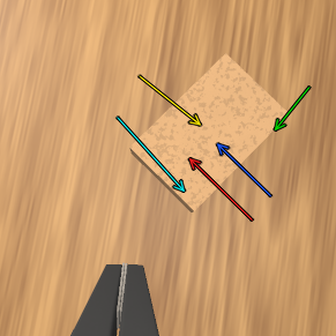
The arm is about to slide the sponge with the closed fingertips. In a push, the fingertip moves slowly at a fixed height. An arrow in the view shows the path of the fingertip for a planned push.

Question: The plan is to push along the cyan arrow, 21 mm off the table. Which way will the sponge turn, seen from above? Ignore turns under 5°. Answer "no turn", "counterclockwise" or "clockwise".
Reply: counterclockwise
